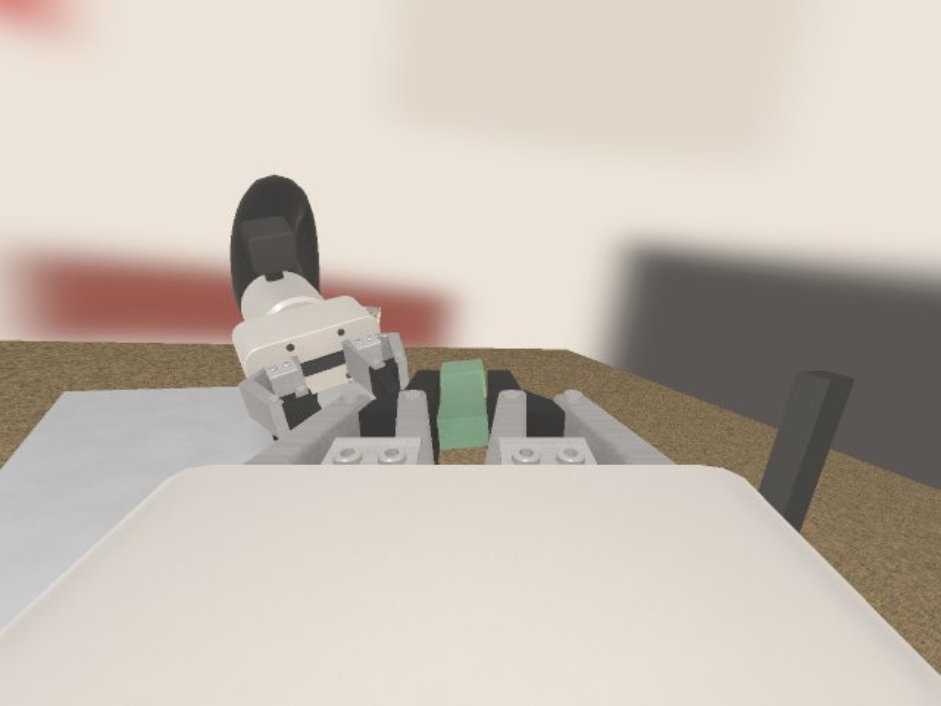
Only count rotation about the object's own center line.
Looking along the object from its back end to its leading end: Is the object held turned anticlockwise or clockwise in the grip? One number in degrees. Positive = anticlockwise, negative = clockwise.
5.3
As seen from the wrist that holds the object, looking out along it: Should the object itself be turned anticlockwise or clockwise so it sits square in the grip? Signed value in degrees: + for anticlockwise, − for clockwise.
-5.3
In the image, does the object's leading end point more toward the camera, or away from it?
away
